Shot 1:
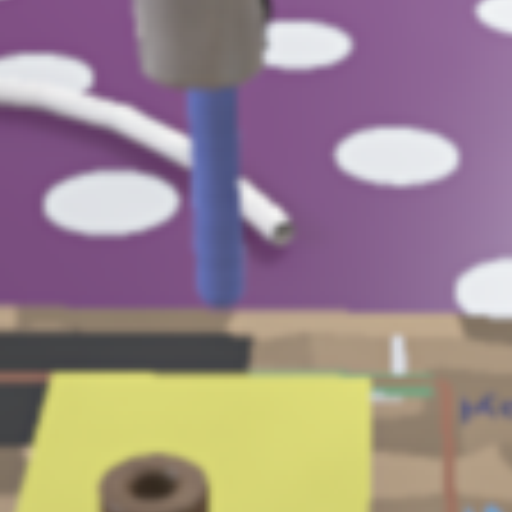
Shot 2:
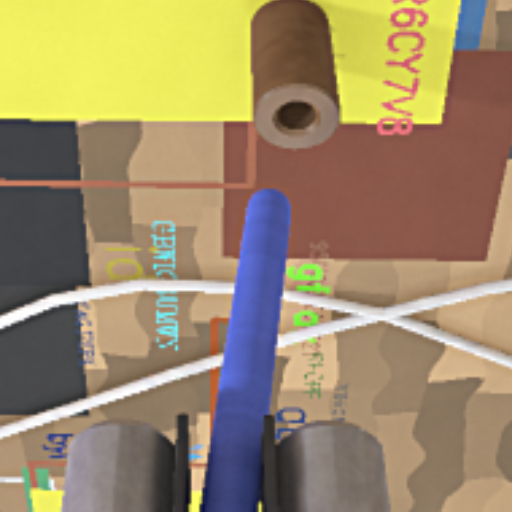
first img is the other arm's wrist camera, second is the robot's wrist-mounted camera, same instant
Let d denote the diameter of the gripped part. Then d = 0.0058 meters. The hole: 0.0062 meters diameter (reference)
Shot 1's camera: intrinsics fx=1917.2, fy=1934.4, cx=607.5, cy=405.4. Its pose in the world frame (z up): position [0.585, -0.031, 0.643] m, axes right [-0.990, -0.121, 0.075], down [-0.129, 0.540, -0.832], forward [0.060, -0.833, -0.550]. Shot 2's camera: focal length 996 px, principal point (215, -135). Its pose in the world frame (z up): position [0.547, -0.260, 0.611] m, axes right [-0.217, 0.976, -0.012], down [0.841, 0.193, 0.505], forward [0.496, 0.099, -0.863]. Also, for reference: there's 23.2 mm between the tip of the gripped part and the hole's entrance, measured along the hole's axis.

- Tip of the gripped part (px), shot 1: (222, 306)
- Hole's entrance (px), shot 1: (153, 482)
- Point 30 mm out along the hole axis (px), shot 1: (139, 278)
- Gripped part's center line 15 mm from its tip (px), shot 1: (216, 191)
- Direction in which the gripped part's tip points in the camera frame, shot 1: [-0.04, 0.90, 0.43]
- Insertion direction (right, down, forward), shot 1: [-0.07, 0.83, 0.55]
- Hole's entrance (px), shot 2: (296, 118)
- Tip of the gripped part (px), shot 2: (271, 194)
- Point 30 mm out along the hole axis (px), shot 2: (310, 283)
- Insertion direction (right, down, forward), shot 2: [0.01, -0.51, 0.86]
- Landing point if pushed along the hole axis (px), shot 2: (266, 74)
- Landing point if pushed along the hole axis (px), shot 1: (228, 459)
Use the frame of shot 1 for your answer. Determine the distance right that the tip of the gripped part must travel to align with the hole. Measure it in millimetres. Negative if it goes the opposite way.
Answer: -9.7
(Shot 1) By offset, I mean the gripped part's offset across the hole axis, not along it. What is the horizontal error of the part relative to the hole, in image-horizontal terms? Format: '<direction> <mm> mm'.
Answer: right 9.7 mm
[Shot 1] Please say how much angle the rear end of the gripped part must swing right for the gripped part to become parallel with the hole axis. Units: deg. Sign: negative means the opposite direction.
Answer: 0.0
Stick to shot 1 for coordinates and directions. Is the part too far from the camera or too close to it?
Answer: Too far from the camera, by 4.0 mm.
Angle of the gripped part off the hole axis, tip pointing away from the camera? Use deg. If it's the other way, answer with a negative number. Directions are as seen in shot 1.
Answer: -8.2
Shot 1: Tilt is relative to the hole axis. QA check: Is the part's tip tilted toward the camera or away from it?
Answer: The tip is tilted 8.2° toward the camera.
